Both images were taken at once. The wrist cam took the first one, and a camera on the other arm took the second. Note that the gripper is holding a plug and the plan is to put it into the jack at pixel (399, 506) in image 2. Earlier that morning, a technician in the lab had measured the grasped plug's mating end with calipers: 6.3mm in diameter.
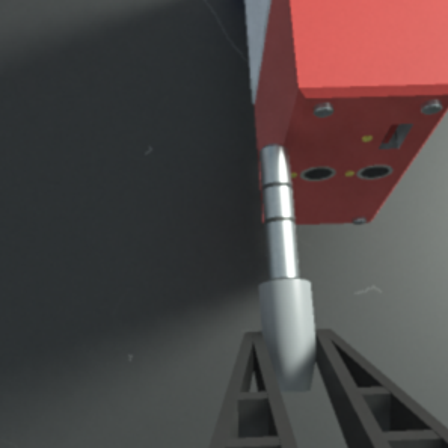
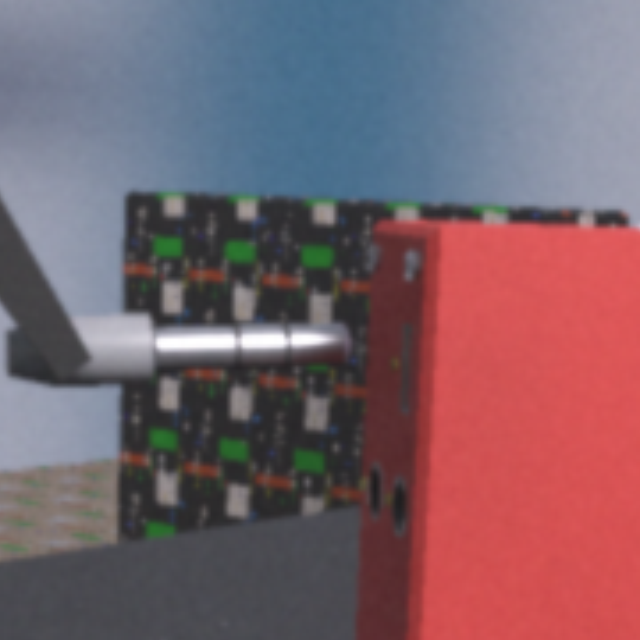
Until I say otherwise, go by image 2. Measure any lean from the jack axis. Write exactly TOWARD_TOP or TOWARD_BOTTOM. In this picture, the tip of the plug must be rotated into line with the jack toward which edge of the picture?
TOWARD_BOTTOM
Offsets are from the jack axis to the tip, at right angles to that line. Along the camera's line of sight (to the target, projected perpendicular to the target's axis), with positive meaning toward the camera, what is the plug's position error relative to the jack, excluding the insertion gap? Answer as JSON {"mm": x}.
{"mm": -24}
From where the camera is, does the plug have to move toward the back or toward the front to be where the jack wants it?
front
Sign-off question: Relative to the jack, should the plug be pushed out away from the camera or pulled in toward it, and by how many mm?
In toward the camera, 24 mm
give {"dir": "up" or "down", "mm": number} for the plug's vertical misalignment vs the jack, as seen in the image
{"dir": "up", "mm": 23}
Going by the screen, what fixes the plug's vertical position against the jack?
Bring it lower
